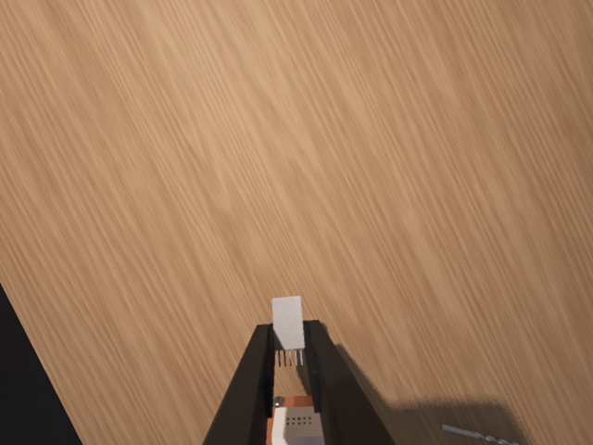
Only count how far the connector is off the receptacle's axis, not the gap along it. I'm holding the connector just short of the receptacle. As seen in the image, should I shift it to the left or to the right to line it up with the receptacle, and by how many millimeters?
To the right, 2.3 mm

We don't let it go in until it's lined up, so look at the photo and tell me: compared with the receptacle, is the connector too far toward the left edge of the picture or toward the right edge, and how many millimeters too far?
Toward the left edge, 2.3 mm

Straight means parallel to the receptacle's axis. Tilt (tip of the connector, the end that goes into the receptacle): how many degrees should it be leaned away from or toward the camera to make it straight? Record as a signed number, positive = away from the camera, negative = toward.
15°

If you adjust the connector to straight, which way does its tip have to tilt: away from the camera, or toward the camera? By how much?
Away from the camera, 15 degrees

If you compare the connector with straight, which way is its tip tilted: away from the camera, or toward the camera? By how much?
Toward the camera, 15 degrees
